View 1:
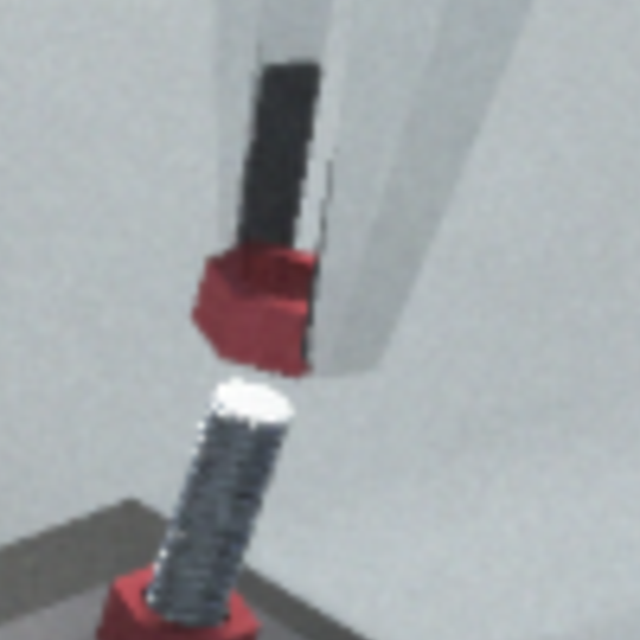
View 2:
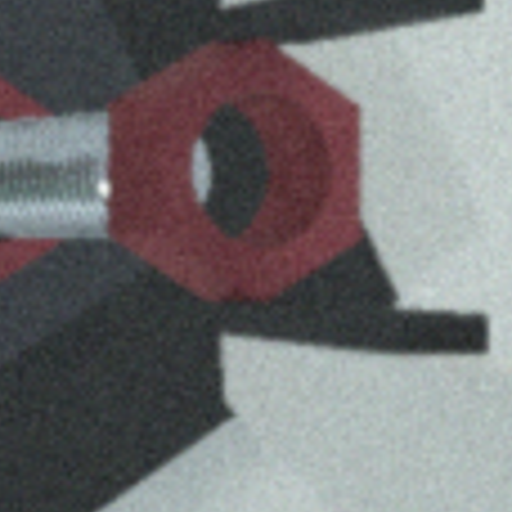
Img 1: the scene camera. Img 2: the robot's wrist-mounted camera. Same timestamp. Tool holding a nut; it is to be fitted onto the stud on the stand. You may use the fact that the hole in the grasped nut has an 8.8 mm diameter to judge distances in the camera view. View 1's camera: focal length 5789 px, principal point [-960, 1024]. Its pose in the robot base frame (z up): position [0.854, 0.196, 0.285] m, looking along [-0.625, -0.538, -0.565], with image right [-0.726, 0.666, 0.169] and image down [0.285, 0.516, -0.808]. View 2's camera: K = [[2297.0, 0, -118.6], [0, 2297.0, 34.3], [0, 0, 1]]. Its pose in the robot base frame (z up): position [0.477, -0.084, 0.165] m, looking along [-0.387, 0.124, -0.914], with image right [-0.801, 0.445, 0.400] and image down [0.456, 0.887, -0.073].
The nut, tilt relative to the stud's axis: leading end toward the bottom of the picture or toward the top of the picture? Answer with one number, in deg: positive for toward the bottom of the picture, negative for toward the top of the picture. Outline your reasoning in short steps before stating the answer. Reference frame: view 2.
Leading end at [203, 171]
10 mm back along its center line: [293, 168]
If it were straight, that would be at [300, 167]
The difference has a component of 0.1 px toward the top of the picture
At about 18.5 px/mm, that's 0.1 / 18.5 = 0.0 mm
Its rear end leans asin(0.0 / 10) = 0° that way
Answer: 0
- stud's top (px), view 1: [253, 401]
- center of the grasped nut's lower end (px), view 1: [266, 341]
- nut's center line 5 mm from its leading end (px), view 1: [280, 294]
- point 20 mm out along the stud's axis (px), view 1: [315, 213]
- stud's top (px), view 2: [156, 173]
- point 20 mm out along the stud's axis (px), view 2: [349, 166]
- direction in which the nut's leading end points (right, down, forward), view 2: [-0.36, 0.07, 0.93]
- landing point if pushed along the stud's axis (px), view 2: [147, 173]
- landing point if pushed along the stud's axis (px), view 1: [247, 401]
